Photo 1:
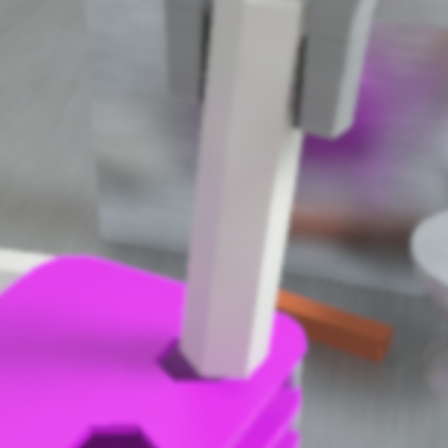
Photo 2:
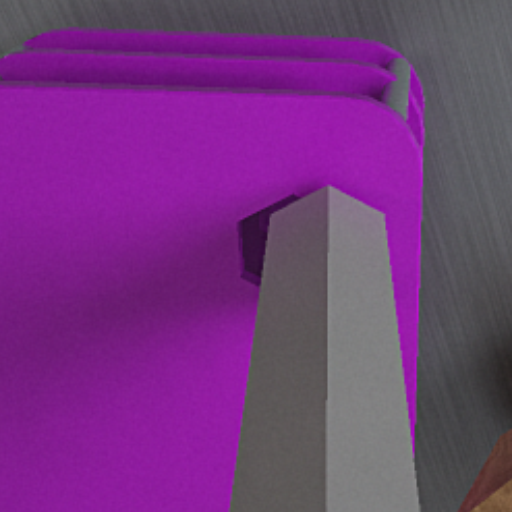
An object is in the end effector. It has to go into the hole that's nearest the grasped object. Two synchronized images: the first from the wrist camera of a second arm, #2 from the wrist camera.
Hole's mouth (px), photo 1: (196, 359)
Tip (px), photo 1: (222, 355)
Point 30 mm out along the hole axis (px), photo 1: (195, 256)
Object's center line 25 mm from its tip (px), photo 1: (233, 274)
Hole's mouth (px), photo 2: (294, 251)
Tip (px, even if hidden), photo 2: (327, 239)
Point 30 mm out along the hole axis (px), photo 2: (263, 357)
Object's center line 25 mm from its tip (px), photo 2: (326, 322)
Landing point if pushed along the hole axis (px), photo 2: (328, 236)
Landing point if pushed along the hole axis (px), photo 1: (222, 359)
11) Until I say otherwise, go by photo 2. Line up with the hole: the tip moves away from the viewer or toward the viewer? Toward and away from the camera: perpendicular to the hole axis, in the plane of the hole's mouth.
Away
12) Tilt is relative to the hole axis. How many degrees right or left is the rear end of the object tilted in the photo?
6° right.
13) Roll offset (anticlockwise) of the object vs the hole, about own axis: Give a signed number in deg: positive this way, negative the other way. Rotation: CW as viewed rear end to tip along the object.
-2
